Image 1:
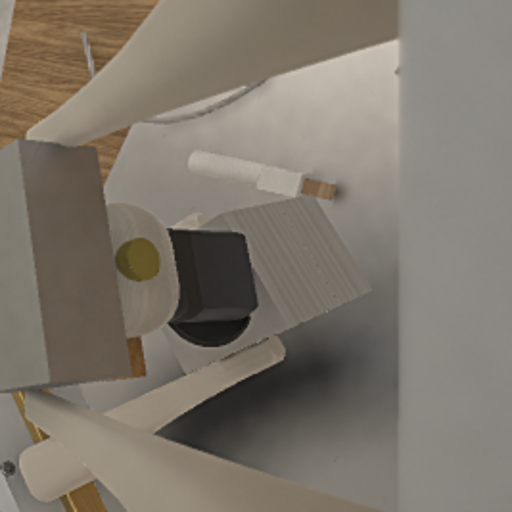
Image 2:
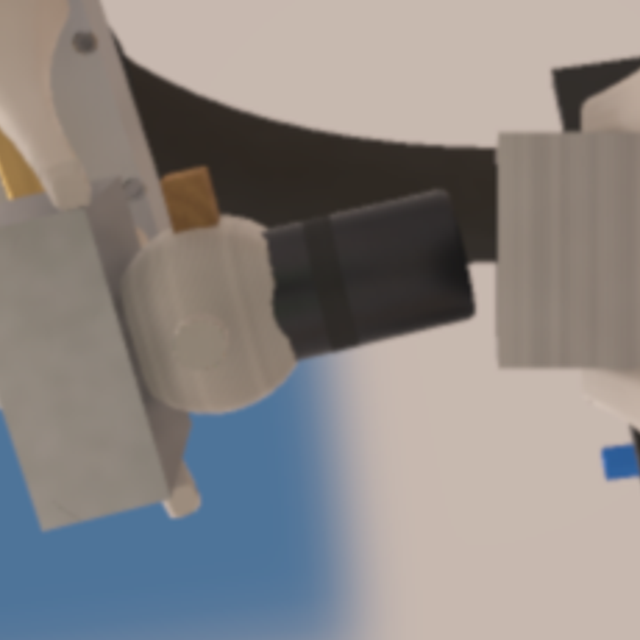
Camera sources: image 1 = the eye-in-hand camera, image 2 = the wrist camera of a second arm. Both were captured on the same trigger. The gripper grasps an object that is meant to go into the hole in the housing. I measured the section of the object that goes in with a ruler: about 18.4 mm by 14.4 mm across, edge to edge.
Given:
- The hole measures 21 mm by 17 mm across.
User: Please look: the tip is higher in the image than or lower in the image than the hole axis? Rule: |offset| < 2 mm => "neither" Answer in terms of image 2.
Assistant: neither

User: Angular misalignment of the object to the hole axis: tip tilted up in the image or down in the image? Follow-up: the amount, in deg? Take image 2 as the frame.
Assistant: Up, 13 degrees

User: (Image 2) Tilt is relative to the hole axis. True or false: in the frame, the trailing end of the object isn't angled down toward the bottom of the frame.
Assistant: False

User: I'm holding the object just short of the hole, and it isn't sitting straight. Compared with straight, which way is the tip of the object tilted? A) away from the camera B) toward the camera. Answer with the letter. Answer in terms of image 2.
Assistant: A

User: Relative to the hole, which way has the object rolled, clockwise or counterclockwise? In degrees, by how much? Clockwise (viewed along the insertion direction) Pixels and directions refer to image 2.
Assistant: Clockwise, 14 degrees

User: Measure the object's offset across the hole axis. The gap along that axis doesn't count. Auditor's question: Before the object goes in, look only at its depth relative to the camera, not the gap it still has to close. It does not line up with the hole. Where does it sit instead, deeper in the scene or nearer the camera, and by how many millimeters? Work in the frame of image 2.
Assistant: Deeper in the scene, 11.2 mm

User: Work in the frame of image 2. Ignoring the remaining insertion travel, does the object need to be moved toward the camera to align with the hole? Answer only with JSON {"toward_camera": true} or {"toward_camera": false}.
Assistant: {"toward_camera": true}
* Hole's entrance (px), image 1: (203, 296)
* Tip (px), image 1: (231, 276)
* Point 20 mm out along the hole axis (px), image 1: (152, 313)
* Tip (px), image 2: (460, 253)
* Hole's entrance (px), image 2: (497, 250)
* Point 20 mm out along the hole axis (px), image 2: (341, 250)
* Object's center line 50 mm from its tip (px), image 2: (99, 338)
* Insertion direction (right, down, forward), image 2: [1.00, 0.00, -0.03]
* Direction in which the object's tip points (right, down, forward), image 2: [0.97, -0.23, 0.08]
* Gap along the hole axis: 0.50 cm
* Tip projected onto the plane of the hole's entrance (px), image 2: (496, 253)
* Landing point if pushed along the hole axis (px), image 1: (243, 272)

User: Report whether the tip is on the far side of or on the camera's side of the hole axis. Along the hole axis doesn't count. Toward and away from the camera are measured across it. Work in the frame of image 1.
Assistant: Camera's side

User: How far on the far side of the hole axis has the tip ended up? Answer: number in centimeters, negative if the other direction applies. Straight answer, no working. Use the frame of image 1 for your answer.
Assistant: -1.10
